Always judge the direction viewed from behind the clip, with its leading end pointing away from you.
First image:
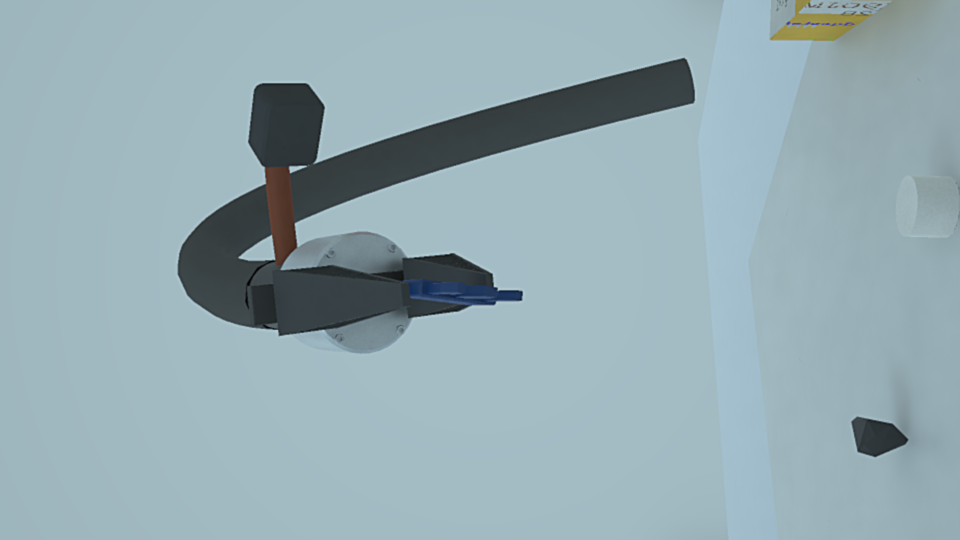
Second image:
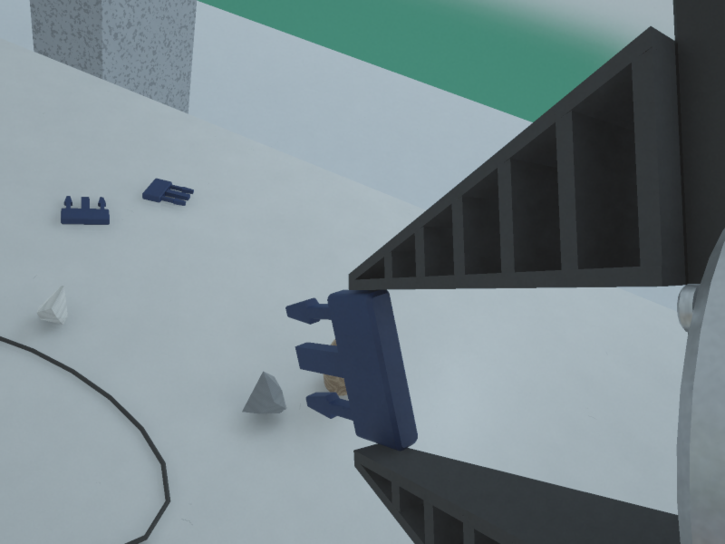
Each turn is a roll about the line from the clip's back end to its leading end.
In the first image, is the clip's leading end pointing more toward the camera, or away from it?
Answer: toward

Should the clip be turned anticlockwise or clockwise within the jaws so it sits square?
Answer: clockwise

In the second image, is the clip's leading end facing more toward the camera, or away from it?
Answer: away
